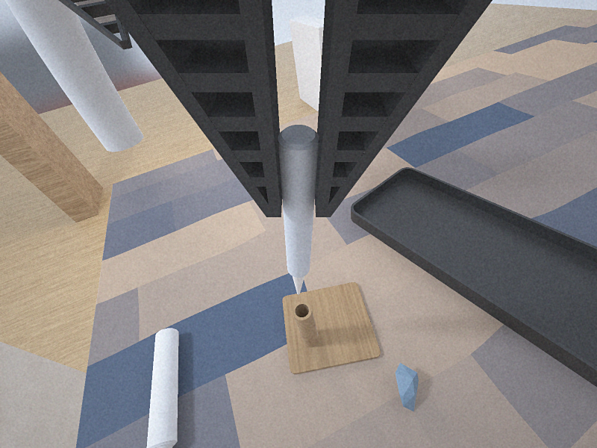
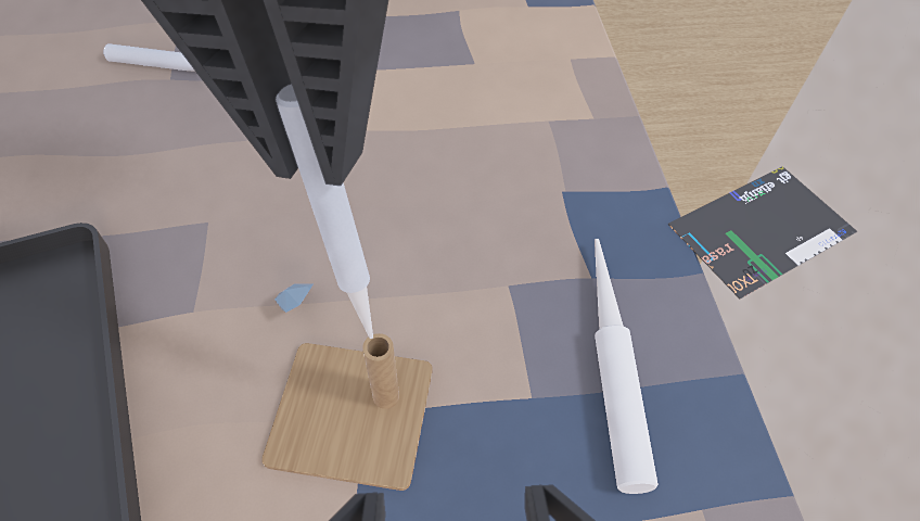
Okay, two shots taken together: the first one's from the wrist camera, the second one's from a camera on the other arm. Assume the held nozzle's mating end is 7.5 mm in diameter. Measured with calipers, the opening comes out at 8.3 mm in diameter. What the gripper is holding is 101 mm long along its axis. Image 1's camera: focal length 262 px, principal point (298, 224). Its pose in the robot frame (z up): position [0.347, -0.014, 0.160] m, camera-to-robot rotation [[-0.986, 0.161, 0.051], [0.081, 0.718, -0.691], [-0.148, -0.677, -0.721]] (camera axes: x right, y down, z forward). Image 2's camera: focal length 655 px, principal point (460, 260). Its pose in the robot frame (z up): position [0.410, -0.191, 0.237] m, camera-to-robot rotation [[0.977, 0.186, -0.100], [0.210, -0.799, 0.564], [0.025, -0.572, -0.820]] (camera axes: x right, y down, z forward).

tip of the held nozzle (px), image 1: (298, 293)
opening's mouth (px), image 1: (301, 310)
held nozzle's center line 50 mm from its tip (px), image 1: (298, 244)
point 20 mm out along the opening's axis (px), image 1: (296, 294)
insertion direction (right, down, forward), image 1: [0.15, 0.68, 0.72]
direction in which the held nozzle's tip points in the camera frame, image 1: [0.00, 0.60, 0.80]
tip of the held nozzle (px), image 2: (371, 337)
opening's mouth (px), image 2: (378, 346)
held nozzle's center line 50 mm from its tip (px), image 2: (341, 238)
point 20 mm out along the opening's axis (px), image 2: (373, 320)
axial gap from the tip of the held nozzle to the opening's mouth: 14.2 mm
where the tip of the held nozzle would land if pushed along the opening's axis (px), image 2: (374, 354)
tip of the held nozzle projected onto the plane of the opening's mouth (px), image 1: (302, 304)
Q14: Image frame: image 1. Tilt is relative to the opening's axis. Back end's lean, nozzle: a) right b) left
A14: a
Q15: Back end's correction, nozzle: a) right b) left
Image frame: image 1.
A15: b
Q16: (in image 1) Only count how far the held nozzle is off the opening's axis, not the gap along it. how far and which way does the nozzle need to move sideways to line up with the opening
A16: 1.0 mm left
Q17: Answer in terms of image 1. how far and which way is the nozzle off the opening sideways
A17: 1.0 mm right
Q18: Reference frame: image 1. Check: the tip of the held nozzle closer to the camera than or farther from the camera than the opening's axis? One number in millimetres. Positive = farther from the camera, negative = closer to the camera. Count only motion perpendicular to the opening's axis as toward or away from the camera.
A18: 3.4
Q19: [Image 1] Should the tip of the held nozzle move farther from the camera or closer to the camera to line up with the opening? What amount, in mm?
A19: closer, 3.4 mm
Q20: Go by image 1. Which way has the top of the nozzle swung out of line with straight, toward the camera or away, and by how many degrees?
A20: Toward the camera, 8°
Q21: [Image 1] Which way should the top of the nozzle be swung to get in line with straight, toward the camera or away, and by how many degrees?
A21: Away from the camera, 8°
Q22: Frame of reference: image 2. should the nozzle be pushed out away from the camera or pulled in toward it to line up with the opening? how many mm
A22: pushed out away from the camera, 3.1 mm
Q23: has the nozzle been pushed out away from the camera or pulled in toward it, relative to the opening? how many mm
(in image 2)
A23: pulled in toward the camera, 3.1 mm
